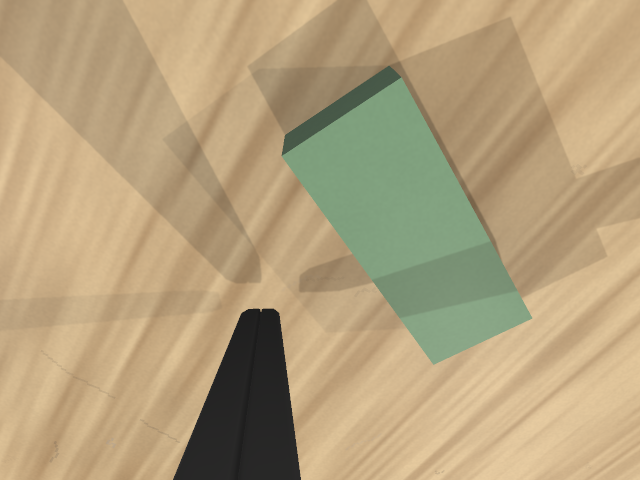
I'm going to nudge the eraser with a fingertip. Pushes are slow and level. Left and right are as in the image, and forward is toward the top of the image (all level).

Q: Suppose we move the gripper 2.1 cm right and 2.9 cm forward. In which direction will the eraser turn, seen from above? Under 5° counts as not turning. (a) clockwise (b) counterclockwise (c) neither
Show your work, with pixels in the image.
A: The push goes from (261, 317) to (377, 173).
In the image, it goes mostly up.
The center of mass is at (413, 230).
The push's line passes left of the center of mass.
Pushing up, left of the center of mass, turns it clockwise.
Answer: a
